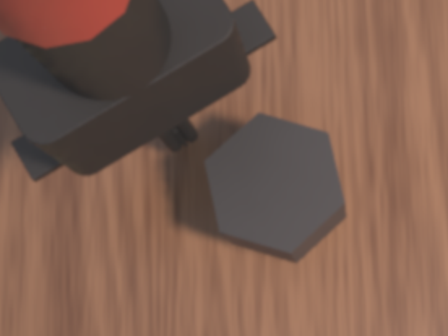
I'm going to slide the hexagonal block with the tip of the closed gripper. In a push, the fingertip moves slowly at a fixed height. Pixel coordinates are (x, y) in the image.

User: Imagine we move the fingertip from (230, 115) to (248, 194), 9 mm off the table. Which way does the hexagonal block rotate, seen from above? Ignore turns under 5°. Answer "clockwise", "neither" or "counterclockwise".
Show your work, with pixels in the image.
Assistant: In the image, it goes mostly down.
The center of mass is at (278, 190). Projected to the push's height, it's at (280, 195).
The push's line passes left of the center of mass.
Pushing down, left of the center of mass, turns it counterclockwise.
Answer: counterclockwise
